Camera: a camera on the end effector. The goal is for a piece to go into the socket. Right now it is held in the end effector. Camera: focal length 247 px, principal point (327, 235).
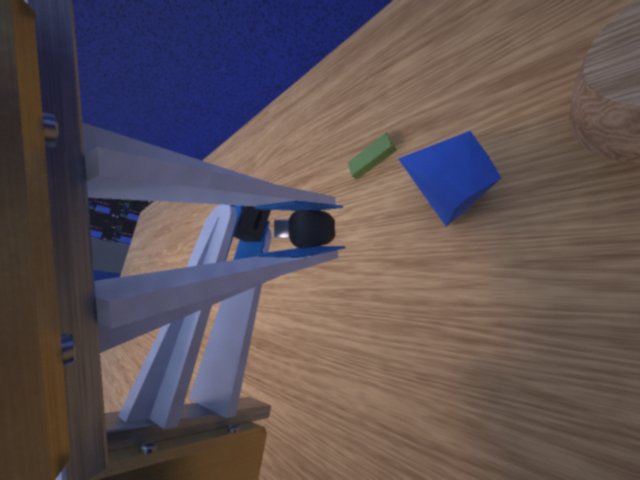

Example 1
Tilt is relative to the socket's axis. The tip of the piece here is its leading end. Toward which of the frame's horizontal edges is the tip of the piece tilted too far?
Toward the top edge
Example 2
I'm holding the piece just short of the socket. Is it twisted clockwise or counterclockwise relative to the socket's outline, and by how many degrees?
Counterclockwise, 26 degrees.
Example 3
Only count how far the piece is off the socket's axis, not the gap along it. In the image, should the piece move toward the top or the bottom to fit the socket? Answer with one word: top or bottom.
top
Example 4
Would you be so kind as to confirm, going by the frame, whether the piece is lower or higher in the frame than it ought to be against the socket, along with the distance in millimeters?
Lower, 5.1 mm
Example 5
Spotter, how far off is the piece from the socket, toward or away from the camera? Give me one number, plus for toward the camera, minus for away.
-9.5 mm
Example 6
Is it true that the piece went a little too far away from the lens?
Yes
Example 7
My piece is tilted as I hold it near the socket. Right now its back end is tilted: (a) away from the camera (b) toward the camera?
a
